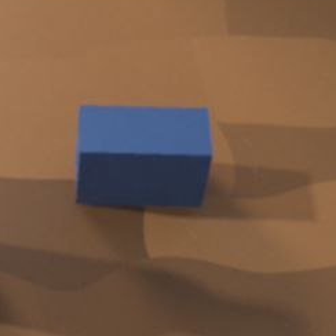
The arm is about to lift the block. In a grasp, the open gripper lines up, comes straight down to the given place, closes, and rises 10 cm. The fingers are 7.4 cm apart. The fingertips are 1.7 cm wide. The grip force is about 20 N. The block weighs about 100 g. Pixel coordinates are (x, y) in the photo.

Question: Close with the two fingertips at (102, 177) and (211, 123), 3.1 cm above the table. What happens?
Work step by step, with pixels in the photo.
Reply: Way in: a finger hits the block at (97, 152).
Answer: A finger hits the block on the way in.
